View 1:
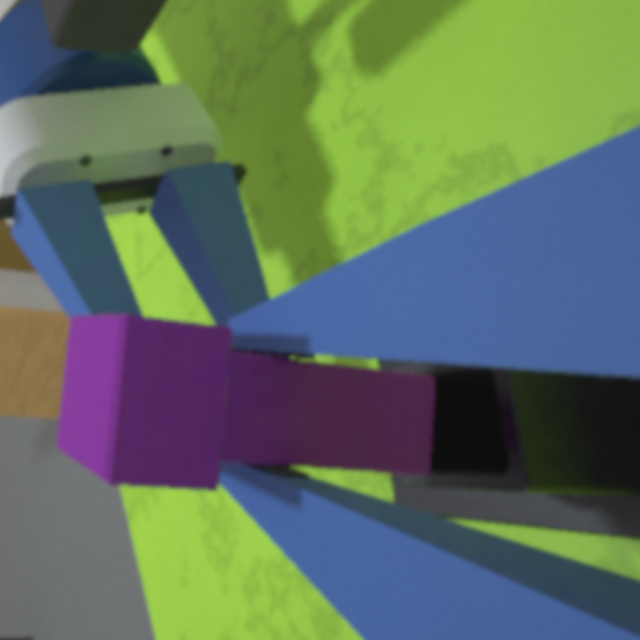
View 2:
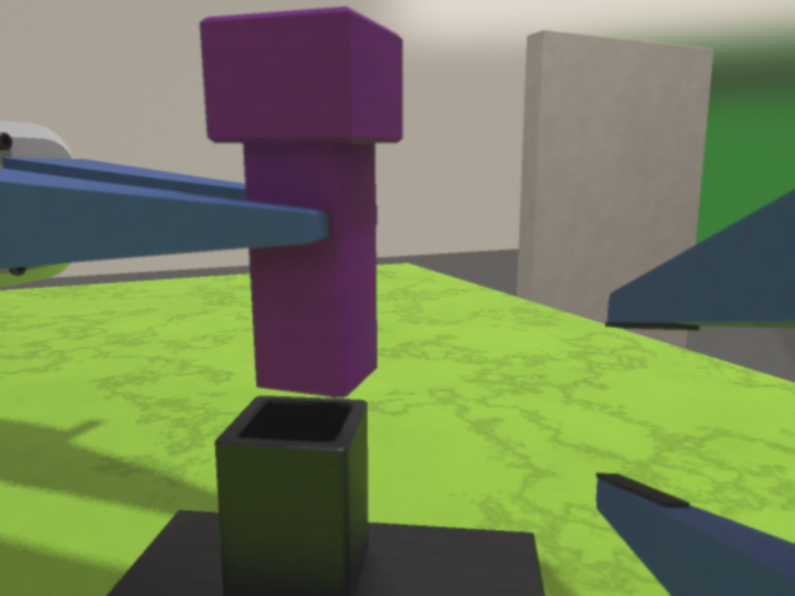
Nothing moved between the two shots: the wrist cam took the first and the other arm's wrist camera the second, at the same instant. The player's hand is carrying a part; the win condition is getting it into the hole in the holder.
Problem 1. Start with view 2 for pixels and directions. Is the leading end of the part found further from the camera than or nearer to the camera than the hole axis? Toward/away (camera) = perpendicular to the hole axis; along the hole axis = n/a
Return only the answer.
Nearer
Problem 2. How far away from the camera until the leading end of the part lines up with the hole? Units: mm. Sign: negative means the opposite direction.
1.7
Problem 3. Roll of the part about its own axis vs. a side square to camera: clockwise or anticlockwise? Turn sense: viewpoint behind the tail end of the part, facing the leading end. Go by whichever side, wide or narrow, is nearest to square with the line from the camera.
Clockwise
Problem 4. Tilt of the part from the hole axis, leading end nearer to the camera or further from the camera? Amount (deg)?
Further, 2°
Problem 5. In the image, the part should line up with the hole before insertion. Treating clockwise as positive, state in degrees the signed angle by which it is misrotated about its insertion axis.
+12°
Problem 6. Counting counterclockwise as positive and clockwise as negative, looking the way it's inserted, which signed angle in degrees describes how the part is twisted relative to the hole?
-12°
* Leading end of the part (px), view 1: (390, 418)
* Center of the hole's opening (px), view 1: (450, 421)
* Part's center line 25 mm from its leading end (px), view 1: (292, 409)
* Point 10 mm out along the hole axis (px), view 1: (412, 418)
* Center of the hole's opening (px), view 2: (296, 418)
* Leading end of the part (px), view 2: (319, 375)
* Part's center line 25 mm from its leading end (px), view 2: (315, 262)
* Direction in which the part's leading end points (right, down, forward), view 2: [0.00, 0.97, 0.22]
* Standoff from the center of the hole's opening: 10.3 mm
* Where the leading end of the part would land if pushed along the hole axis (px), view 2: (320, 420)
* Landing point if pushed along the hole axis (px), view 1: (427, 420)
